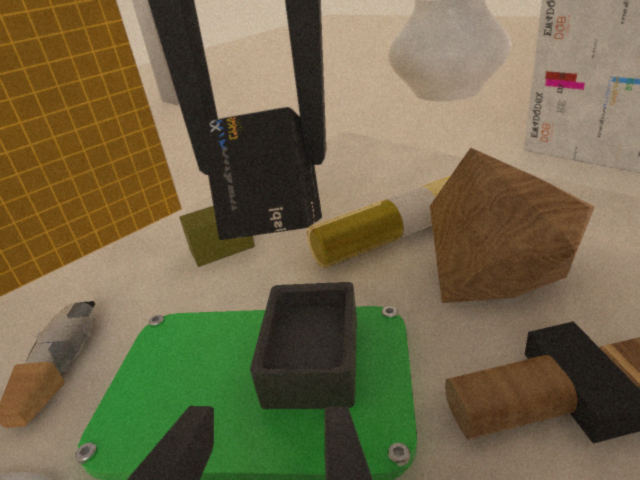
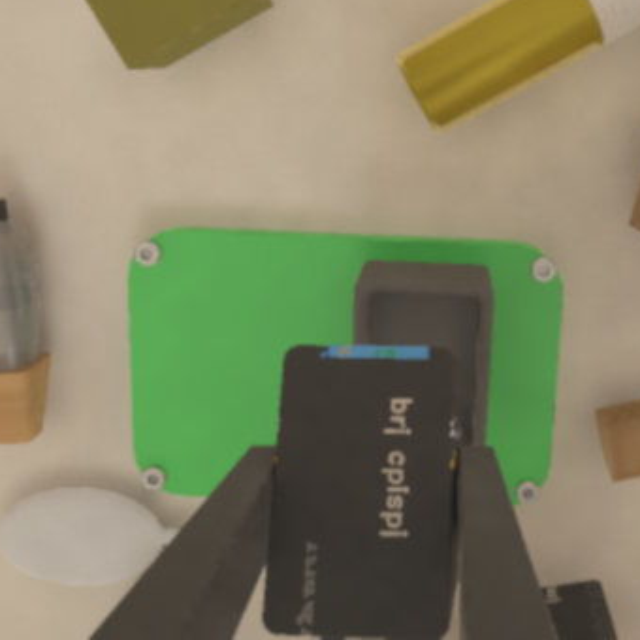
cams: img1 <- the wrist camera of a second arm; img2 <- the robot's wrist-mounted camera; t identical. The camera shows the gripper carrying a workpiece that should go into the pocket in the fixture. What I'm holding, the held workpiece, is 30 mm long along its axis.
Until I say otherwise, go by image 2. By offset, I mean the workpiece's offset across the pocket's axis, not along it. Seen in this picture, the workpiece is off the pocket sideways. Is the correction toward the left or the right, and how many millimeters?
Toward the right, 4 mm
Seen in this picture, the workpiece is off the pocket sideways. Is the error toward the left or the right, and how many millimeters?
Toward the left, 4 mm
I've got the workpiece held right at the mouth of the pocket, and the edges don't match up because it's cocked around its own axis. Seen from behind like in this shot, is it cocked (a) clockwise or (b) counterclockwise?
b
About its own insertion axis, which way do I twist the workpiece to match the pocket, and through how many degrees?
Clockwise, through 2 degrees.
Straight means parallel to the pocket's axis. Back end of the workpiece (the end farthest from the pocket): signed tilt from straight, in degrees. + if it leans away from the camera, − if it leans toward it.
-26°
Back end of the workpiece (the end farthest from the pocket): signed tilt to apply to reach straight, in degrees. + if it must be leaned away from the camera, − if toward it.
26°
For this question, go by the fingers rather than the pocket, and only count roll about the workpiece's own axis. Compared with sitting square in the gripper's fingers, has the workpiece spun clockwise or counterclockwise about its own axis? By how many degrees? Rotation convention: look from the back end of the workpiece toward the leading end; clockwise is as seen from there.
Clockwise, 1 degree
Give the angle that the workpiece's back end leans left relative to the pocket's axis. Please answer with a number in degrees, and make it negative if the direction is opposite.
6
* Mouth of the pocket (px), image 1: (306, 323)
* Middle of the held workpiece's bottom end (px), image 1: (276, 228)
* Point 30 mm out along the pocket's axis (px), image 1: (292, 247)
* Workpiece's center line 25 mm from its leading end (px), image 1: (262, 140)
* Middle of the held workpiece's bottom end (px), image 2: (391, 466)
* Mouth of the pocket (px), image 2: (420, 374)
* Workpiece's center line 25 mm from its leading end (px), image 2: (367, 481)
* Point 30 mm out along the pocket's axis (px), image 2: (415, 445)
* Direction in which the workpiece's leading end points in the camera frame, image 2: [0.05, 0.28, 0.96]
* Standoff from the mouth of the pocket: 37 mm
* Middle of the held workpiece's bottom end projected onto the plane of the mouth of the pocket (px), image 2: (403, 374)
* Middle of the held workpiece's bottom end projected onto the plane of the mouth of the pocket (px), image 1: (295, 323)
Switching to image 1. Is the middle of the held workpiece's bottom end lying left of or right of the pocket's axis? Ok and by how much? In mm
Left, 4 mm
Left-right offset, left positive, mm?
4 mm
